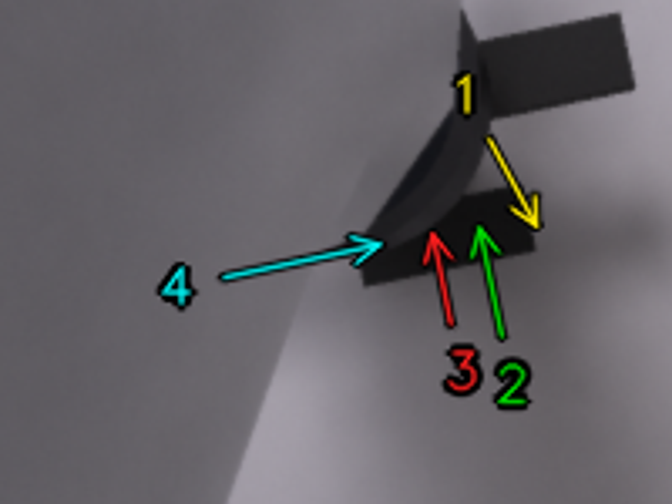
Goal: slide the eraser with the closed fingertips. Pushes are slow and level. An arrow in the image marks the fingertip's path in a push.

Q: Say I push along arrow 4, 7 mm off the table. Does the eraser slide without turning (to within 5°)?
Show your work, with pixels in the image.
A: The push goes from [223, 277] to [379, 244].
In the image, it goes mostly right.
The center of mass is at [445, 235].
The push's line passes through the center of mass.
Pushing right, through the center of mass, slides it with almost no turn.
Answer: Yes
